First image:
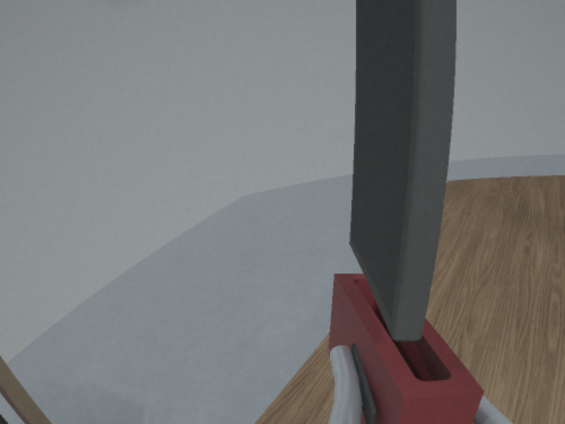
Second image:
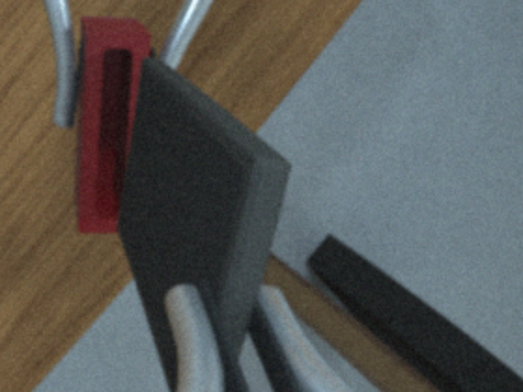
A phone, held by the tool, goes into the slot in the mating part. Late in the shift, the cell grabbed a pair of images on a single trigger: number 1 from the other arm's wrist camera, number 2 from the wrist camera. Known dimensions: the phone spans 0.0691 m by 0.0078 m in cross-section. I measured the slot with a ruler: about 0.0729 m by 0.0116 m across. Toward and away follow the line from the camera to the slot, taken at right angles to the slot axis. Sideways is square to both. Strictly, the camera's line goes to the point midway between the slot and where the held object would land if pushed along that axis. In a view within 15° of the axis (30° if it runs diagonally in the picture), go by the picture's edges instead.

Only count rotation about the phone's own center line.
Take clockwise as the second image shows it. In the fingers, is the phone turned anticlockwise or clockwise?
clockwise
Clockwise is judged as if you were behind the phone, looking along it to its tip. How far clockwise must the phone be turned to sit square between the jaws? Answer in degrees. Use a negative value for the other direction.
-5
